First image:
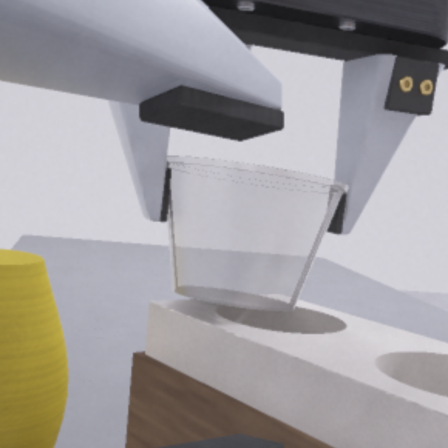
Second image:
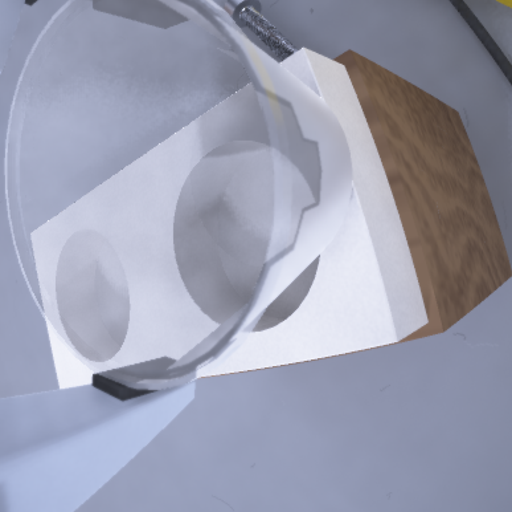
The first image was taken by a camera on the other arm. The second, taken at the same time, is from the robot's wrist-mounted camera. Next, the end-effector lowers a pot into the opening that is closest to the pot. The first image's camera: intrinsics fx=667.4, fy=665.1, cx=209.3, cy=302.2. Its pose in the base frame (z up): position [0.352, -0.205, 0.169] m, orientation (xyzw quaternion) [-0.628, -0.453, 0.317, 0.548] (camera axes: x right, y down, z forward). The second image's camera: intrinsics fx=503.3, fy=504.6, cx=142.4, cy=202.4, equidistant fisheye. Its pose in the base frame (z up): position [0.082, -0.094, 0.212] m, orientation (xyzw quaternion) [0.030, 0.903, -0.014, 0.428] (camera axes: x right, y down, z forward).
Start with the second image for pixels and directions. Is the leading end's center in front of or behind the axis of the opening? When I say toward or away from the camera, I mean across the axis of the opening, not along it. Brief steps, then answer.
The second image: leading end at (262, 174), opening at (238, 237)
The first image: leading end at (233, 298), opening at (280, 316)
Let g be the gap along the axis, d the offset away from the second image's camera, and s the offset downward in the second image
s ≈ -14.0 mm
In the second image it looks -6.3 mm out along the axis: 0.64 g + 0.76 d + 0.07 s = -6.3
In the first image it looks 4.1 mm out along the axis: 0.98 g - 0.18 d + 0.1 s = 4.1
Solving: g = 3.7 mm, d = -10.2 mm
So: in front
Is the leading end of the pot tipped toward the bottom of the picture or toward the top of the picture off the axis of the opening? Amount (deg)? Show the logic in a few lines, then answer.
Leading end at (262, 174)
30 mm back along its center line: (164, 180)
If it were straight, that would be at (157, 167)
The difference has a component of 13.3 px toward the bottom of the picture
At about 5.79 px/mm, that's 13.3 / 5.79 = 2.3 mm
Its back end leans asin(2.3 / 30) = 4° that way, so its leading end points toward the top of the picture
So: up, 4°
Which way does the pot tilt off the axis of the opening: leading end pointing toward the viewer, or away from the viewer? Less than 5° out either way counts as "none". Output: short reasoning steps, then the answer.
Leading end at (262, 174)
30 mm back along its center line: (164, 180)
If it were straight, that would be at (157, 167)
The difference has a component of 6.1 px toward the viewer
At about 3.84 px/mm, that's 6.1 / 3.84 = 1.6 mm
Its back end leans asin(1.6 / 30) = 3° that way, so its leading end points away from the viewer
So: none
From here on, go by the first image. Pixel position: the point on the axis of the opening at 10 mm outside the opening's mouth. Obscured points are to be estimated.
(284, 288)
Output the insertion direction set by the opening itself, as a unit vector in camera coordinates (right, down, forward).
[-0.10, 0.98, 0.20]
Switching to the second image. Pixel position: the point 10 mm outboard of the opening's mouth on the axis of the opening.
(209, 239)
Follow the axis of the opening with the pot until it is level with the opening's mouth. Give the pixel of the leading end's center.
(272, 174)
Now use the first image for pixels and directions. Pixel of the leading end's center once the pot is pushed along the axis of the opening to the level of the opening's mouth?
(231, 309)
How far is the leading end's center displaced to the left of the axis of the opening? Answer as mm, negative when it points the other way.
17.0
